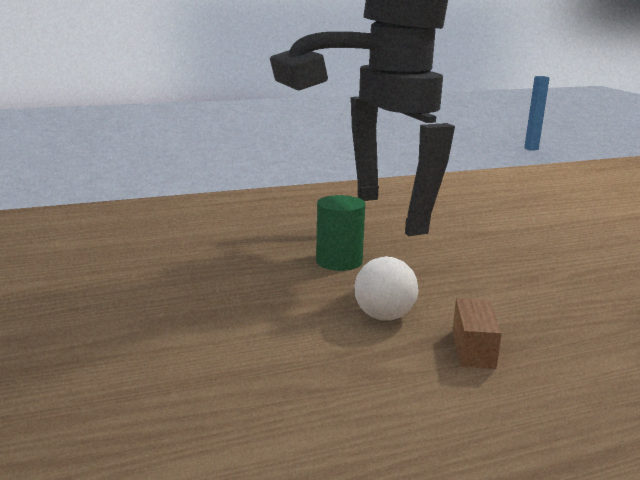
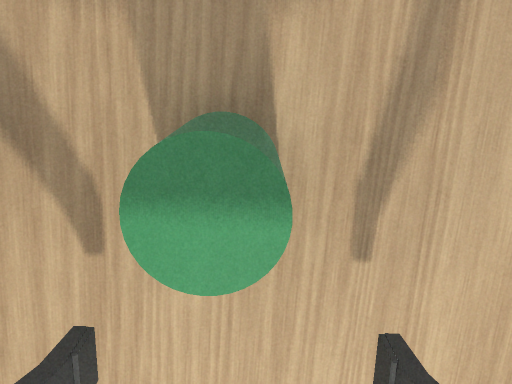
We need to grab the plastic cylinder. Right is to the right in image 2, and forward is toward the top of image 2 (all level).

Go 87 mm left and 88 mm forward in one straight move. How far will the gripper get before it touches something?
About 52 mm
